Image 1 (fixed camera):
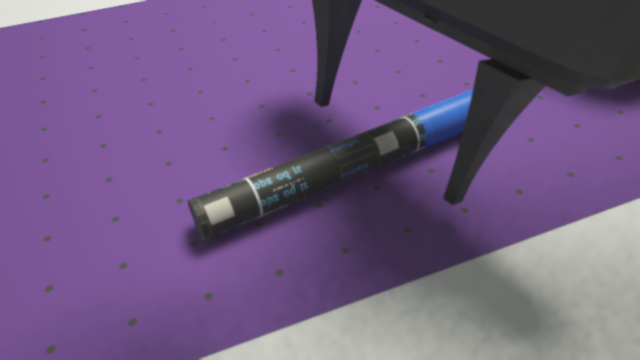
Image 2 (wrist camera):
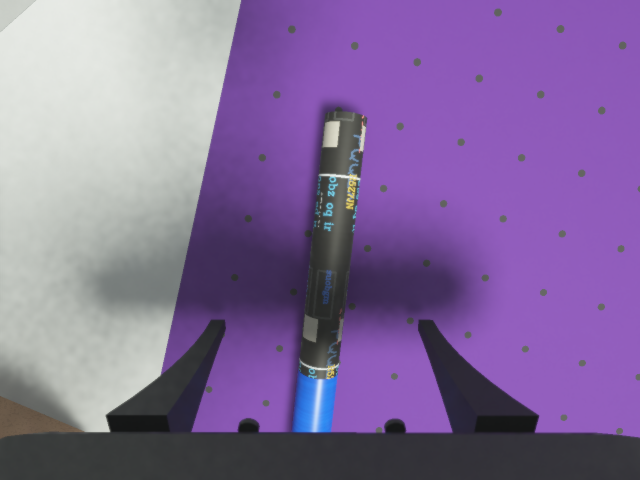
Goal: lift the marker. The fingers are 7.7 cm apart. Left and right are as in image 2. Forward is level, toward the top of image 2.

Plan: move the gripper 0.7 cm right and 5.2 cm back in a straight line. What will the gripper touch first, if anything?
Nothing
